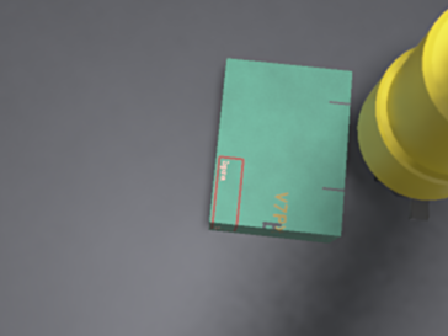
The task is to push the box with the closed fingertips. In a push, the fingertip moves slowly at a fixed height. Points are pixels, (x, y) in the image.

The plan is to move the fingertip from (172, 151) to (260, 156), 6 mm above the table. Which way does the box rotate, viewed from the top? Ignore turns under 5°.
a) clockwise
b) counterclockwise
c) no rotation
c
